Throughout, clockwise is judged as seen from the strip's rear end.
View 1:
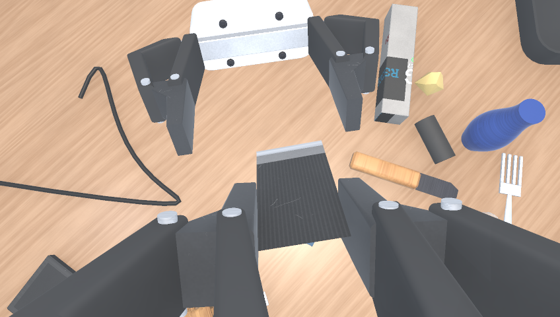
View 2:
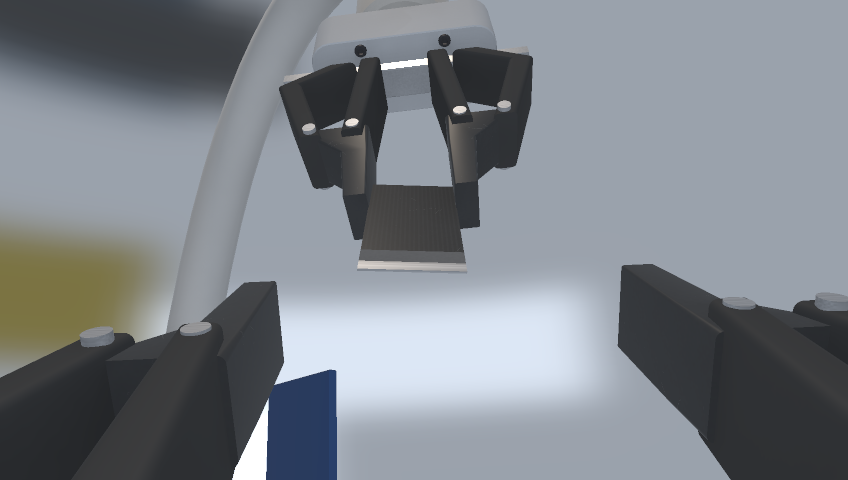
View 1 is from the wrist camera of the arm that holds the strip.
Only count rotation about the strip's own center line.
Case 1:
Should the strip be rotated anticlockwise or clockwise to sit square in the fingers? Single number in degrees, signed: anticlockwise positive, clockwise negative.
-9
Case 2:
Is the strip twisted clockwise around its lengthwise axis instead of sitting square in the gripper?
No
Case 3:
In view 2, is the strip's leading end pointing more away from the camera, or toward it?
Toward
